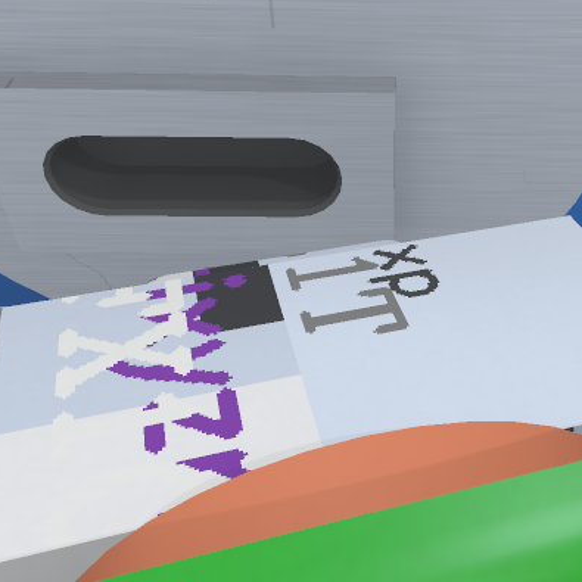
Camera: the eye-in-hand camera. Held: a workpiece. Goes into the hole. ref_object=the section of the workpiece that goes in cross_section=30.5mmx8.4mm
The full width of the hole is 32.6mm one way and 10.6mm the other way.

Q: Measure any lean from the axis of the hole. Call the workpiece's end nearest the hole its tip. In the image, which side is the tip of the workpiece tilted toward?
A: Left

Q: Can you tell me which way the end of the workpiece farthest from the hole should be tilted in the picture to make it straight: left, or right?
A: Left

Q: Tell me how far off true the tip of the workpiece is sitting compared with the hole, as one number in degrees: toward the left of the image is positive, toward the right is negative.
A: 12.6°

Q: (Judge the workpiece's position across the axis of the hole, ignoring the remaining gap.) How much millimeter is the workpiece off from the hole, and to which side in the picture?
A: 11 mm to the right

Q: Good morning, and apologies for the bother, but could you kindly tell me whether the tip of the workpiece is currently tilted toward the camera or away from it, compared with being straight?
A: Away
